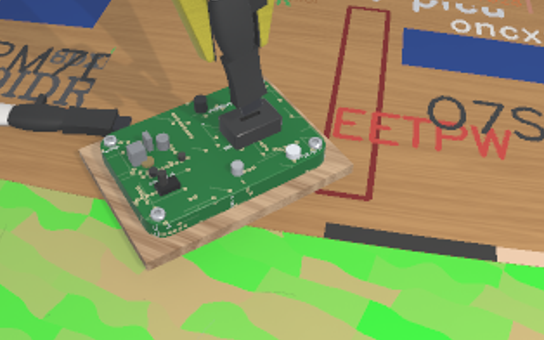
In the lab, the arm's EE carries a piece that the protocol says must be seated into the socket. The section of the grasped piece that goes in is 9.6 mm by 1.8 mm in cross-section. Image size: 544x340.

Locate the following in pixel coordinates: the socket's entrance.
(250, 116)
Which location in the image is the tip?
(252, 109)
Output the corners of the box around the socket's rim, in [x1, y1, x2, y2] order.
[239, 110, 261, 121]
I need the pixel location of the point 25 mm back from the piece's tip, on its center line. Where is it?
(242, 64)
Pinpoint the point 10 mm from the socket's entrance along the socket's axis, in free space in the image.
(250, 98)
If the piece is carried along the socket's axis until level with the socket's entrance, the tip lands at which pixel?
(252, 125)
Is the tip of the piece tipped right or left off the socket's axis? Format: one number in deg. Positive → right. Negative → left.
8
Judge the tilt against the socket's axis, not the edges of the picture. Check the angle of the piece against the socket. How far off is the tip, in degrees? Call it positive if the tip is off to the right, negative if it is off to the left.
+8°
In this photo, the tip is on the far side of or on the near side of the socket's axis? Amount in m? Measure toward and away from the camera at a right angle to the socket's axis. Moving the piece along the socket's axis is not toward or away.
0.006 m to the near side
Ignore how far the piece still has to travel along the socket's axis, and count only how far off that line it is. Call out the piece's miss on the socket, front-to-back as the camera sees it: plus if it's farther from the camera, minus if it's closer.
-6 mm
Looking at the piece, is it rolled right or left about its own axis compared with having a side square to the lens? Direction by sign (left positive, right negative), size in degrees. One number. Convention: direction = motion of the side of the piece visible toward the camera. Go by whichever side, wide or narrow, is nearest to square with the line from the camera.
-24
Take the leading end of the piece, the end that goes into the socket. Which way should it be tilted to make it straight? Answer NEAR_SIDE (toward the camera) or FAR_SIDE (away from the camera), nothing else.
NEAR_SIDE
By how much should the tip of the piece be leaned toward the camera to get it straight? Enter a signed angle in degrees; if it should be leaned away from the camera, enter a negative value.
3°
